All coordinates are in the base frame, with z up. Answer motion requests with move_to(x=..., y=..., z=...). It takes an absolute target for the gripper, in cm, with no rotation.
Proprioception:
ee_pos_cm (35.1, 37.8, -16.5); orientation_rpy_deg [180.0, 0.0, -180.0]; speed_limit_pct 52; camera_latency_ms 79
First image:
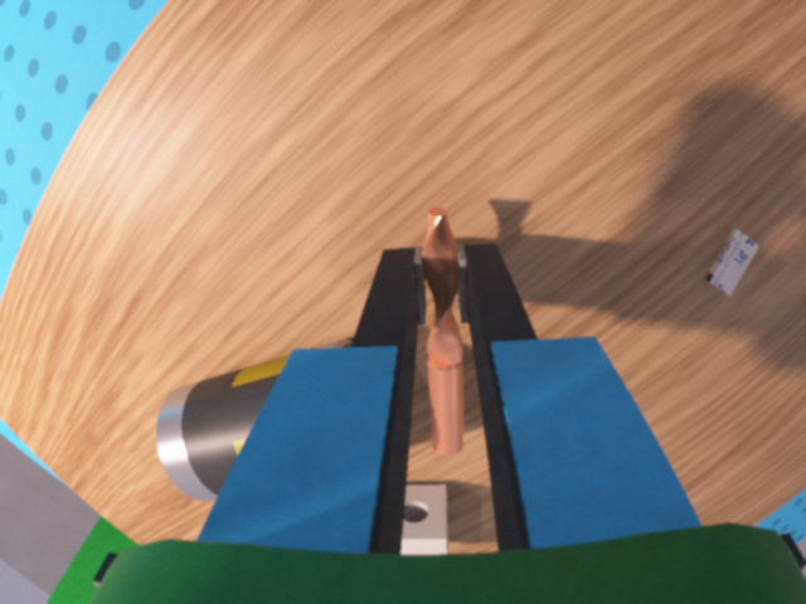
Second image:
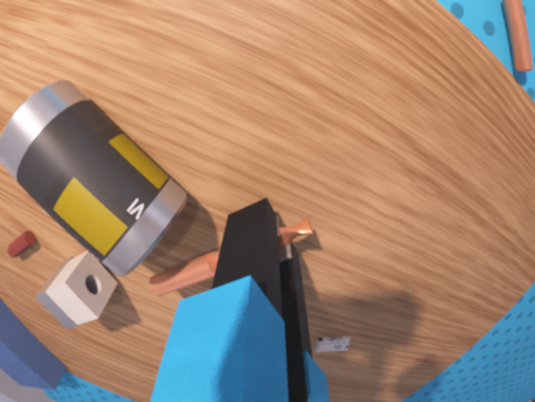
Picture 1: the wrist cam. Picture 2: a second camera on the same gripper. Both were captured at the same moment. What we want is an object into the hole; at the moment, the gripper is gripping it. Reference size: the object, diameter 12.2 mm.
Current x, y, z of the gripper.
(35.1, 37.8, -16.5)

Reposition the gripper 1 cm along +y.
move_to(x=35.1, y=38.8, z=-16.5)
